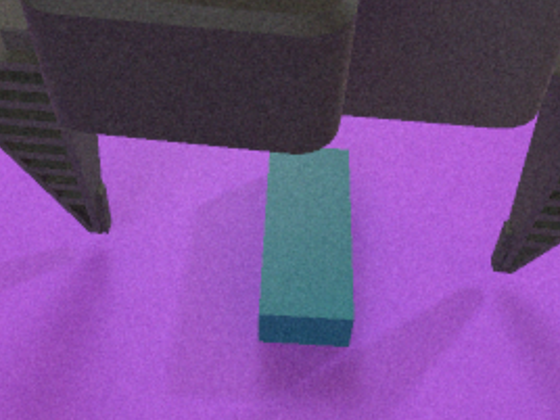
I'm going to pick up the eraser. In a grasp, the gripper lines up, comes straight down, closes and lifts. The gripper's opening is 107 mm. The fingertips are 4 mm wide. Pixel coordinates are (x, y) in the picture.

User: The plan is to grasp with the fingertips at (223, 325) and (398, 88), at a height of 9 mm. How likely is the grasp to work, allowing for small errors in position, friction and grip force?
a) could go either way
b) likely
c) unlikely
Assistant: a
